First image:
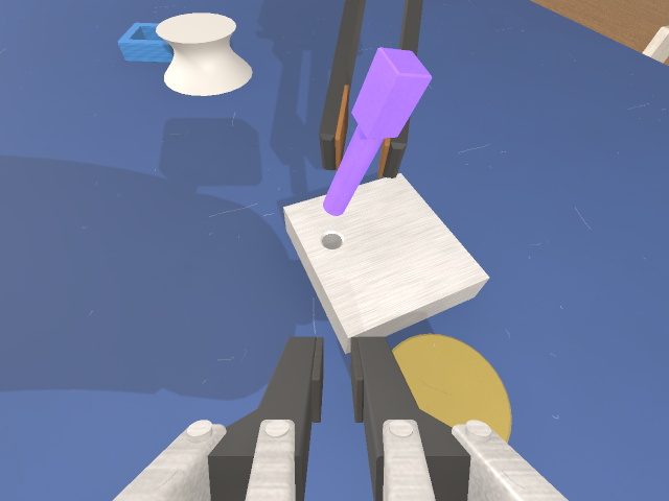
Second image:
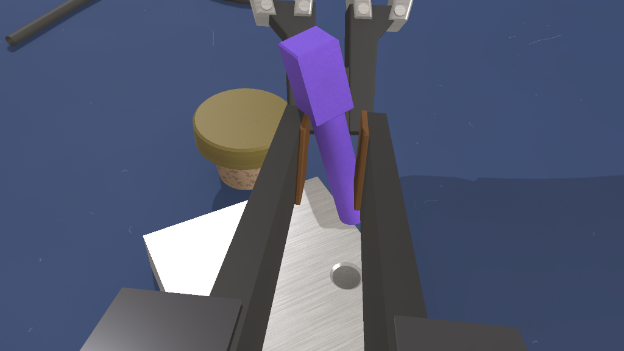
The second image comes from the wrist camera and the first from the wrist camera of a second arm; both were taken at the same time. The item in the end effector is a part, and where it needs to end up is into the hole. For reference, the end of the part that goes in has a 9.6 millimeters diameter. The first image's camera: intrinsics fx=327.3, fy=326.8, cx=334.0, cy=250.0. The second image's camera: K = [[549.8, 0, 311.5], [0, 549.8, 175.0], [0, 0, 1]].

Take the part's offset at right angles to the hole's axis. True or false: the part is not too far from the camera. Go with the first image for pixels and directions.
True
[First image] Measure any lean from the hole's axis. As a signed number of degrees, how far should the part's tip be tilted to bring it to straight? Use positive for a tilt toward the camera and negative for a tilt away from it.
+3.7°
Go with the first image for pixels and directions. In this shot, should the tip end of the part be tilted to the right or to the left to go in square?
It should be tilted to the right.
